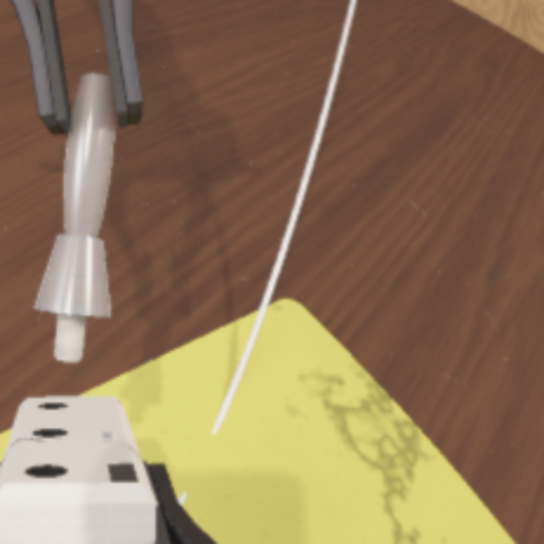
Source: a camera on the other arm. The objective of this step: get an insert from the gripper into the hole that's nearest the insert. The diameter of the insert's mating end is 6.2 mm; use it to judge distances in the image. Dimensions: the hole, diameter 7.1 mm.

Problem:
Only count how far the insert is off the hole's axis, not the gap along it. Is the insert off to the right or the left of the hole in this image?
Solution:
The right

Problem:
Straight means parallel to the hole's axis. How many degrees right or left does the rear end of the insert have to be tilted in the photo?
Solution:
6.7° left.
